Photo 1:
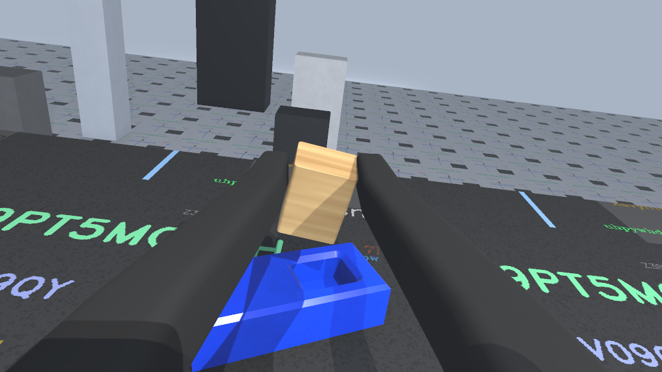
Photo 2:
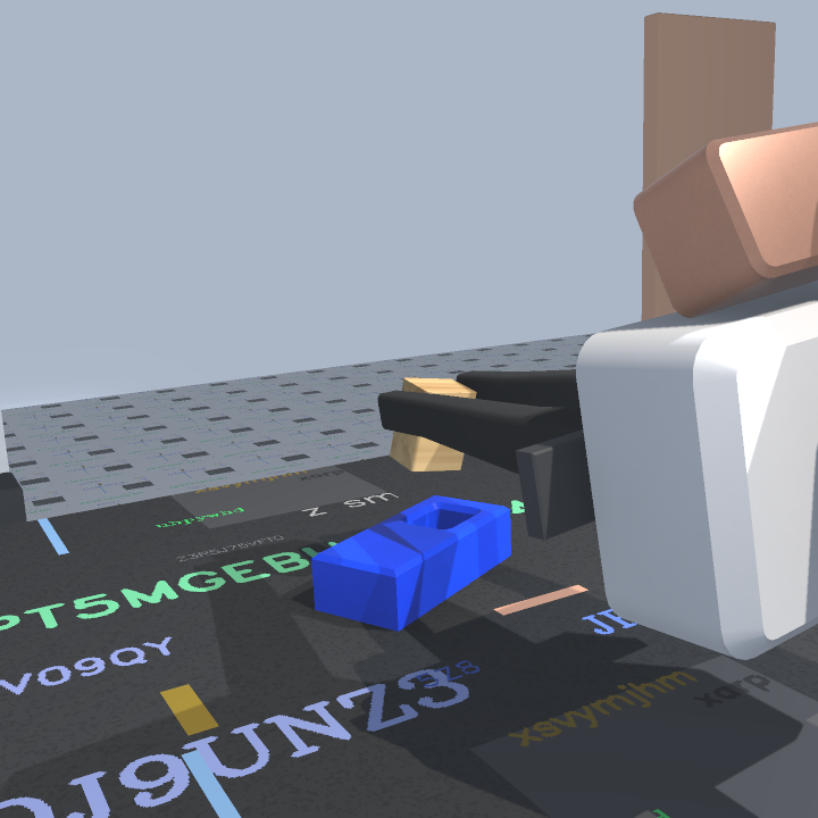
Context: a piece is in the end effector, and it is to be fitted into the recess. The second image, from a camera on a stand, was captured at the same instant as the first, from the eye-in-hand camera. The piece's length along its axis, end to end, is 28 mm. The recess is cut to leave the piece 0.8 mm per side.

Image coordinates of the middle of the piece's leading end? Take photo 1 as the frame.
(307, 224)

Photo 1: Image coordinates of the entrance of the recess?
(324, 269)

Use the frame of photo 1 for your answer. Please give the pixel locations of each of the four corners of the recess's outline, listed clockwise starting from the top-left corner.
(290, 260), (340, 252), (359, 277), (306, 287)

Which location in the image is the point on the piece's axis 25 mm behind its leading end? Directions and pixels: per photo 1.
(325, 167)

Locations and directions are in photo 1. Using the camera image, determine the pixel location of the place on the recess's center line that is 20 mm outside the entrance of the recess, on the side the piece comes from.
(330, 225)

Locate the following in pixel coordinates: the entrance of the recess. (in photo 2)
(441, 515)

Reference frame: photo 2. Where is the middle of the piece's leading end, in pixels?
(425, 462)

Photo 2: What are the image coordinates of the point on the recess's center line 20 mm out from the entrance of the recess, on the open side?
(439, 461)

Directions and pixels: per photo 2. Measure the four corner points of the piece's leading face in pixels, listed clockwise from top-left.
(388, 455), (437, 453), (462, 470), (411, 472)

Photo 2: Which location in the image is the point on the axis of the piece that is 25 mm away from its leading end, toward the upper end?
(438, 393)

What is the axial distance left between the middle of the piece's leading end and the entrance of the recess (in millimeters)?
22.0 mm

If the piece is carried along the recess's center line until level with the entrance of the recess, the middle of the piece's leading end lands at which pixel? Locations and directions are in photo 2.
(427, 523)

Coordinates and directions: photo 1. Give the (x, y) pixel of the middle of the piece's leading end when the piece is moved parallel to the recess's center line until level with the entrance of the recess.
(302, 273)

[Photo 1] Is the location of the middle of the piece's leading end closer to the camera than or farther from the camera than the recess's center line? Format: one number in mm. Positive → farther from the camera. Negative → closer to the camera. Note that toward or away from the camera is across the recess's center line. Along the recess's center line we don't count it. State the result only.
-4.5

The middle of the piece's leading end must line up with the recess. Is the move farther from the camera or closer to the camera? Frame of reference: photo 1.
farther

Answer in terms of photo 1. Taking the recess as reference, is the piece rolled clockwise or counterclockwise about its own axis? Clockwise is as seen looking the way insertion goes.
clockwise

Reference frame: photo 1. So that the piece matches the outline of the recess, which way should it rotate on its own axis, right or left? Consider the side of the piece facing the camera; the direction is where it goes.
right

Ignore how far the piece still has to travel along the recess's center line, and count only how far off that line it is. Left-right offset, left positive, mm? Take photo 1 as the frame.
8.4 mm

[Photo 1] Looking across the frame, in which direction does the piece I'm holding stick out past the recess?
To the left.

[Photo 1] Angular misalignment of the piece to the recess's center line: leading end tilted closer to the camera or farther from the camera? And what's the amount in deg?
farther, 10°

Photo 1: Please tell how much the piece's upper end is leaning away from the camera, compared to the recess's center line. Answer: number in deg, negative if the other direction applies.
-10

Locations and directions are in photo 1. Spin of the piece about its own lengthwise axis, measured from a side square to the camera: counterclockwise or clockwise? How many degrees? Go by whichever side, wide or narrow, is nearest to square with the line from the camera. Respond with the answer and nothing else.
counterclockwise, 7°

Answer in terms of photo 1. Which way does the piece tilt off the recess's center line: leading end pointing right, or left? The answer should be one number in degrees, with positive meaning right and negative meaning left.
-9

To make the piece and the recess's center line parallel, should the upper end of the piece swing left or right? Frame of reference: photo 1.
left

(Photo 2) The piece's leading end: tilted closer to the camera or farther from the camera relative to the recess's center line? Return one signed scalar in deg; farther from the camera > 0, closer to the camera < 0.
4
